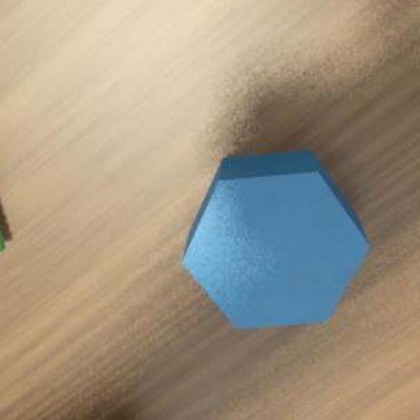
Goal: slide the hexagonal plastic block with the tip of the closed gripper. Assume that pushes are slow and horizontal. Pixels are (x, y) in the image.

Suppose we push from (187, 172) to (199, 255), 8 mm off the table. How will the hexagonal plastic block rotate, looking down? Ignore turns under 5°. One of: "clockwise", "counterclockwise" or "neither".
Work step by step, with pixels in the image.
In the image, it goes mostly down.
The center of mass is at (274, 238). Projected to the push's height, it's at (274, 232).
The push's line passes left of the center of mass.
Pushing down, left of the center of mass, turns it counterclockwise.
Answer: counterclockwise
